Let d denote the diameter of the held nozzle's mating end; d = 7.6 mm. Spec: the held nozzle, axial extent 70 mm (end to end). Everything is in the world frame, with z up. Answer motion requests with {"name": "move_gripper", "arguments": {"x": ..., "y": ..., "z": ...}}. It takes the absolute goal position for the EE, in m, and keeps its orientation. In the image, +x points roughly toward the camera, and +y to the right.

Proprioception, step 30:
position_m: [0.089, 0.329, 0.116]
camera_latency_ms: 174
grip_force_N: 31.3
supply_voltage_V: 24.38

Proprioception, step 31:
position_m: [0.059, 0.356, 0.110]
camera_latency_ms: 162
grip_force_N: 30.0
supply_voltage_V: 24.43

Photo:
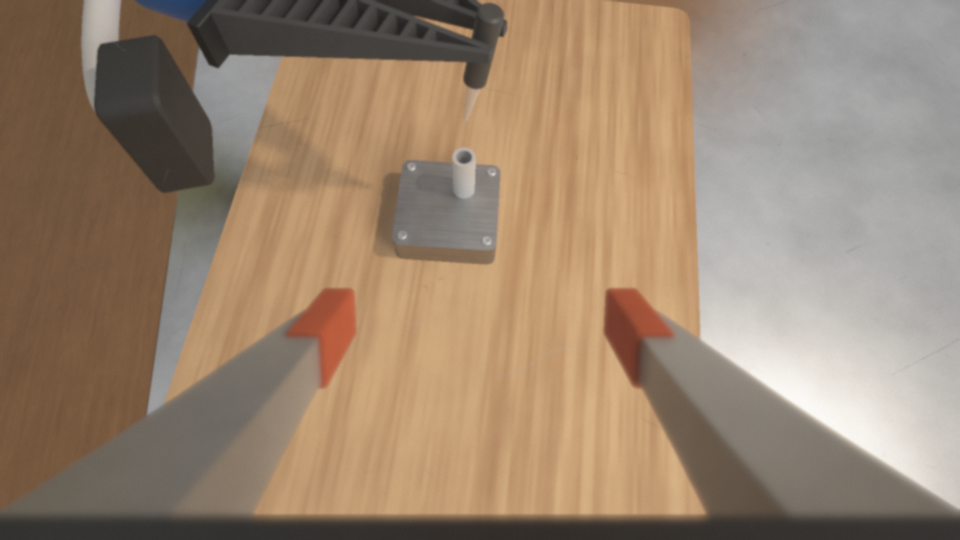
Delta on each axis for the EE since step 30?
[-0.030, 0.027, -0.006]
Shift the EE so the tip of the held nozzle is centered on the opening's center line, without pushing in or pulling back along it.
{"name": "move_gripper", "arguments": {"x": 0.060, "y": 0.356, "z": 0.110}}
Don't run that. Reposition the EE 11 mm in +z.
{"name": "move_gripper", "arguments": {"x": 0.059, "y": 0.356, "z": 0.121}}
